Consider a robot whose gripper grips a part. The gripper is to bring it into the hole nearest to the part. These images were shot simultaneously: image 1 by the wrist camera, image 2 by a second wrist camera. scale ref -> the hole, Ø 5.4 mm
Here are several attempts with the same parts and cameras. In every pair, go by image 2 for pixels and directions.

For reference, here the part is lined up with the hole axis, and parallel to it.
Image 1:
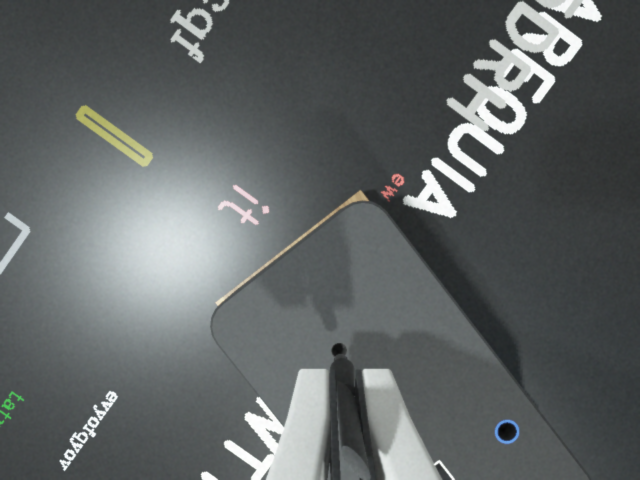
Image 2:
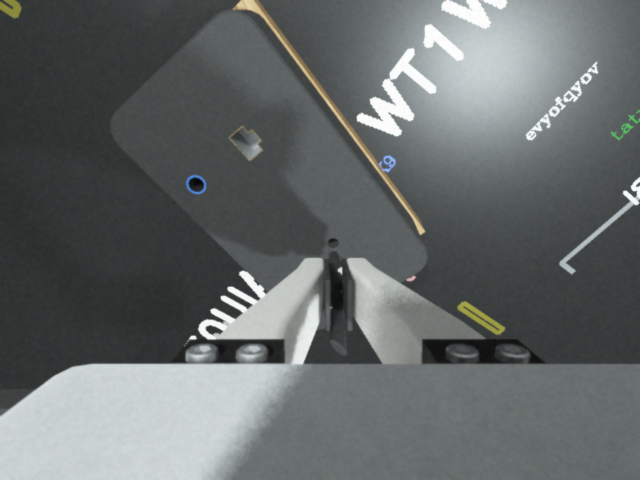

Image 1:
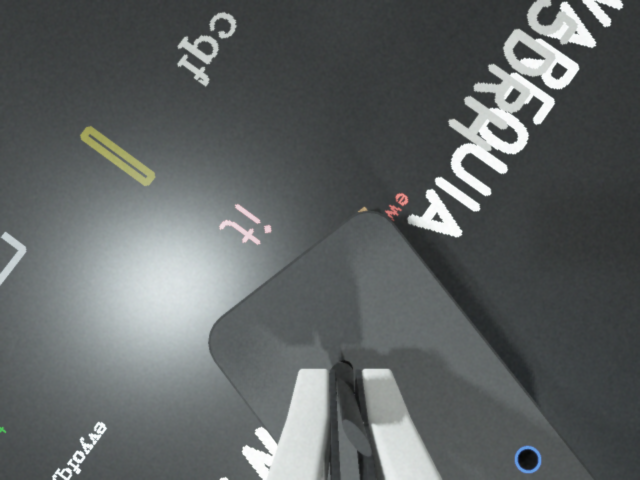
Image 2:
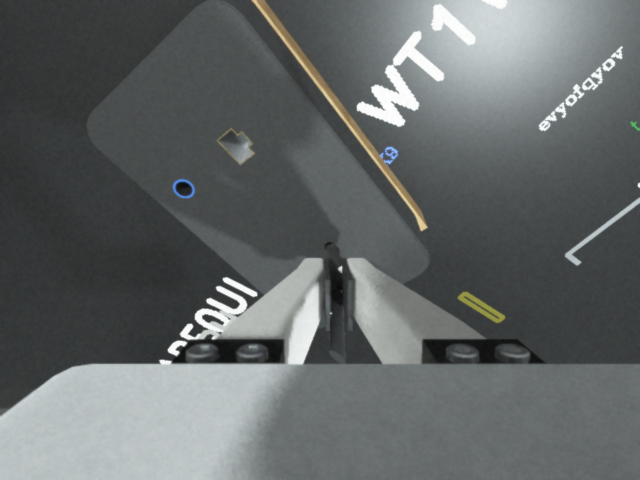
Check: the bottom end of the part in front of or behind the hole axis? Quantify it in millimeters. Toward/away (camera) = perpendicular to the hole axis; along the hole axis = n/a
0 mm

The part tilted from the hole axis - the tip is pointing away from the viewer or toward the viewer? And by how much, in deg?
Toward, 0.9 degrees
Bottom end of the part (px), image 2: (334, 250)
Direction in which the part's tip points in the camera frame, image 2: [0.01, -0.58, 0.81]
